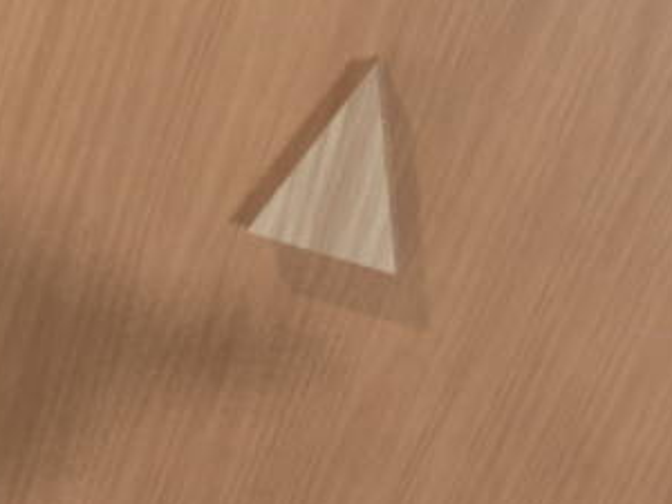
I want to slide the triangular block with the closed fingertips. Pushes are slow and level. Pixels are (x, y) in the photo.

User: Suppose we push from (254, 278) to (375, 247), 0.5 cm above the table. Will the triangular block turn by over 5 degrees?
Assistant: Yes.
